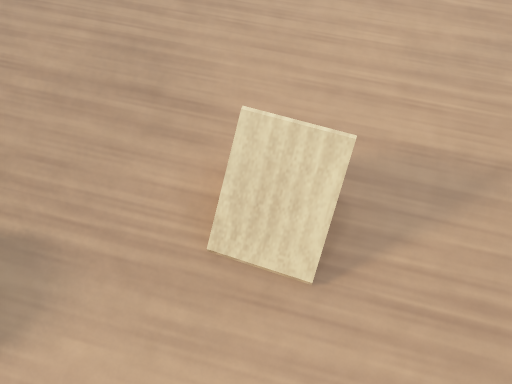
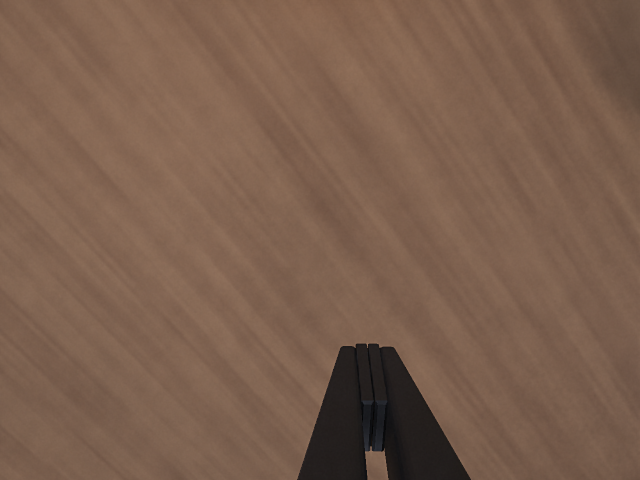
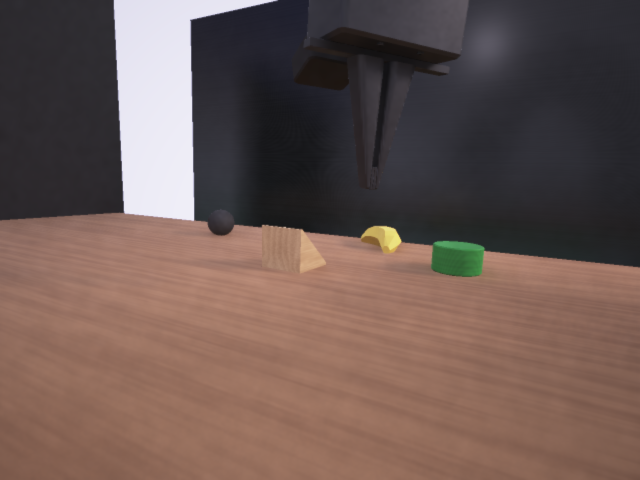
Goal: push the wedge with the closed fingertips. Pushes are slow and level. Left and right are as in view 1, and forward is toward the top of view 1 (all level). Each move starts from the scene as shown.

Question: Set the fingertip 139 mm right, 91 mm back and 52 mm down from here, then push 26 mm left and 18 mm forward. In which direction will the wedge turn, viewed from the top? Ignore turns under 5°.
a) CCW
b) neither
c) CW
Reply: a

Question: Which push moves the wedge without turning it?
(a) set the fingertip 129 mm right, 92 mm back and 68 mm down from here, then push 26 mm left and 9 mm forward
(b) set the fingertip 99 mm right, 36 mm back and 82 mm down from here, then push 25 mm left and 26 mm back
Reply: (a)

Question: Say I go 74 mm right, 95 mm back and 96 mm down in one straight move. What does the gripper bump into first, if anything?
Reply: The wedge

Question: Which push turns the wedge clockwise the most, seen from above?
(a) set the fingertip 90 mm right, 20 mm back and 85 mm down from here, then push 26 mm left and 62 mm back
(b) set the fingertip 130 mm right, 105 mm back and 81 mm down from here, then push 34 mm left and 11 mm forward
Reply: (b)
